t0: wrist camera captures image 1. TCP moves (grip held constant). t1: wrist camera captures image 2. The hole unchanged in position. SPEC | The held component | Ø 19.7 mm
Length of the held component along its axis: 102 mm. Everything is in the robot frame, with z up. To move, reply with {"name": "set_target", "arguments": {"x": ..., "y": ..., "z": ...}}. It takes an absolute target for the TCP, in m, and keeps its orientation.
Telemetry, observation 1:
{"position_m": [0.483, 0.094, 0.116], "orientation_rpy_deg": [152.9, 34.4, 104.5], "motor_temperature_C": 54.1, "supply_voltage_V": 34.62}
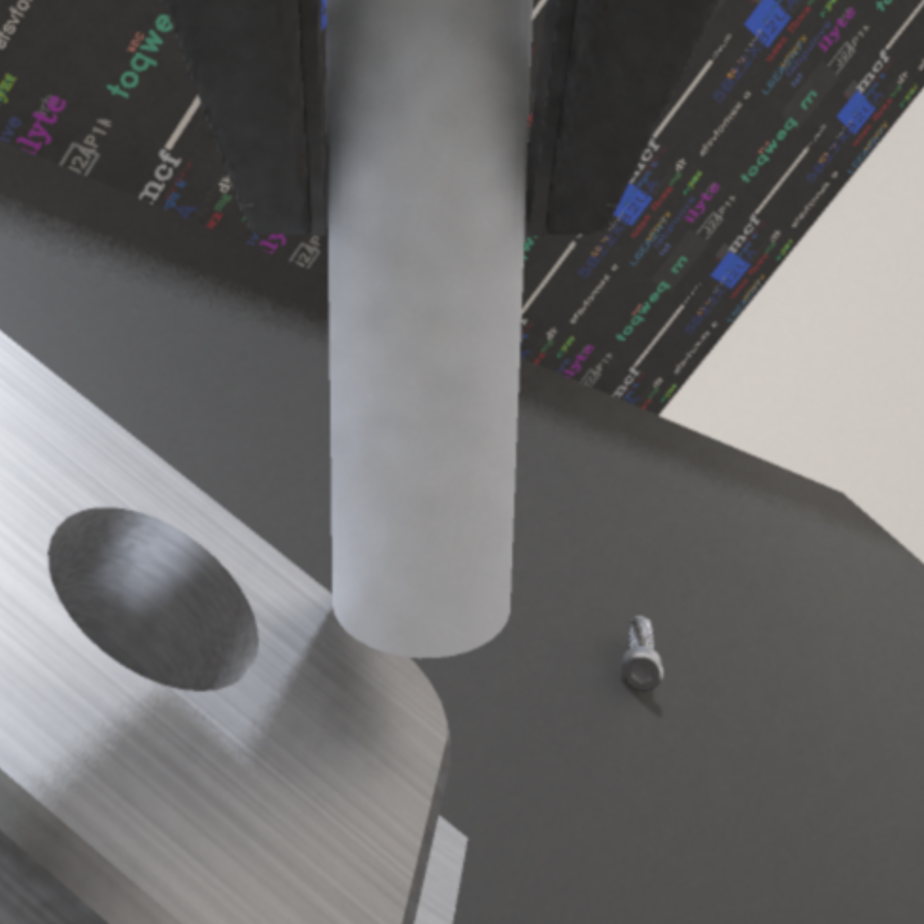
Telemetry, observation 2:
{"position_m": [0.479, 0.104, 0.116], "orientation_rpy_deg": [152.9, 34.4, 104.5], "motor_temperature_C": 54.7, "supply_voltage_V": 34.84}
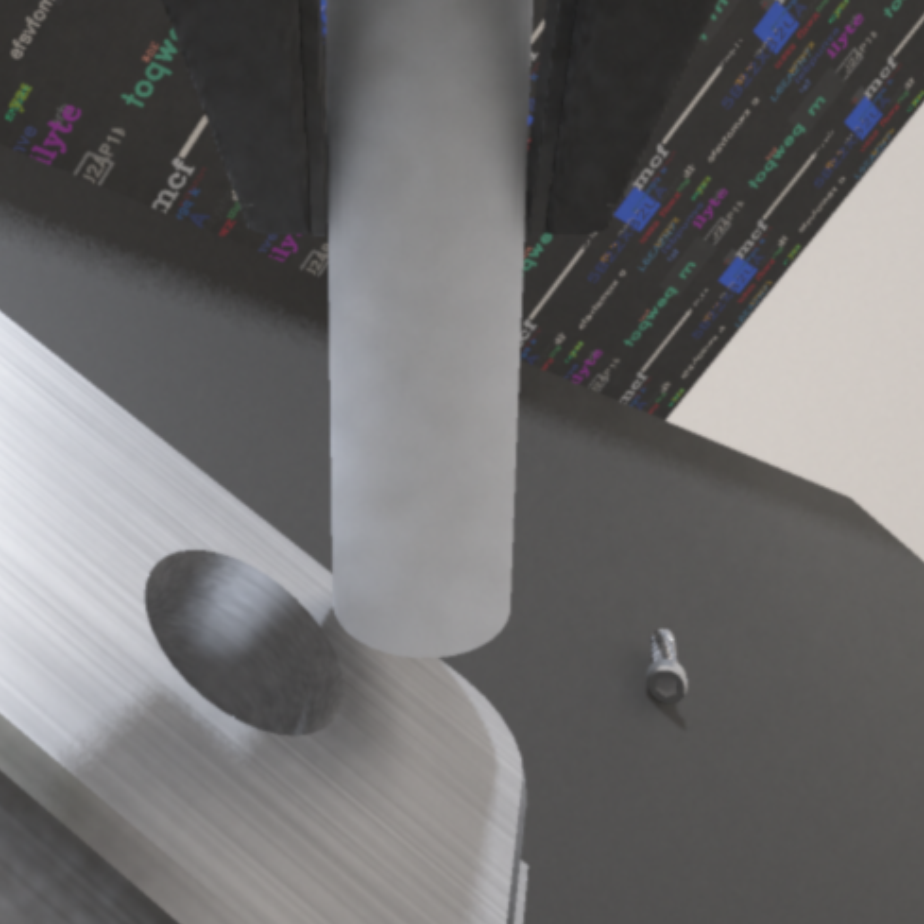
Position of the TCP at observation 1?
[0.483, 0.094, 0.116]
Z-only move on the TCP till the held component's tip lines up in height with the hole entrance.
{"name": "set_target", "arguments": {"x": 0.479, "y": 0.104, "z": 0.109}}
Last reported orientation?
[152.9, 34.4, 104.5]
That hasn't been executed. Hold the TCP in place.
{"name": "set_target", "arguments": {"x": 0.479, "y": 0.104, "z": 0.116}}
